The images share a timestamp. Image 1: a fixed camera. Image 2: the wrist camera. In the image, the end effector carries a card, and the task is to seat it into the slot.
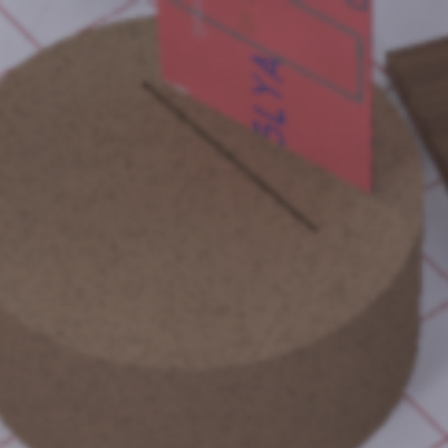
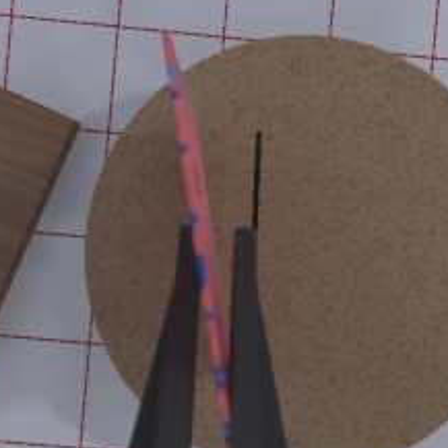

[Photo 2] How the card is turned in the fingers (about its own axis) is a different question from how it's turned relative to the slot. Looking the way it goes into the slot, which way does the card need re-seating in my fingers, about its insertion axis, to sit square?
Clockwise

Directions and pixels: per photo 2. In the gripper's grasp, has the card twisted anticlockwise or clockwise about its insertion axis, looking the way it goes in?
Anticlockwise

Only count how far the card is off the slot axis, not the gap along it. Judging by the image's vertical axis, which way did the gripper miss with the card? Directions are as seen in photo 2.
Up

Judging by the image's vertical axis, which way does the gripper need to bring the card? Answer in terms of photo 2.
Down

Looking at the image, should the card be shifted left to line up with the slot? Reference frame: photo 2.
No

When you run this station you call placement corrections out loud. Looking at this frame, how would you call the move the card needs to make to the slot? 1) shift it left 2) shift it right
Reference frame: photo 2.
2

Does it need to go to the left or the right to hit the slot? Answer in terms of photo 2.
right

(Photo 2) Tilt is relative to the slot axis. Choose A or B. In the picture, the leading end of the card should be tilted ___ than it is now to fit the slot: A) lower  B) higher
A

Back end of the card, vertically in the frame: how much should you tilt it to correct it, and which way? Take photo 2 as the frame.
2°, up

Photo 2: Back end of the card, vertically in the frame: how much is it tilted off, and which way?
2°, down

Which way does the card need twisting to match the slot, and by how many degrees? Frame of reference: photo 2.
Clockwise, 11°

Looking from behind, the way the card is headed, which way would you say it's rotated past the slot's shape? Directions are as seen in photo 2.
Counterclockwise.

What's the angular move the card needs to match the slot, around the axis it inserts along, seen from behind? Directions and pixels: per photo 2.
11 degrees clockwise
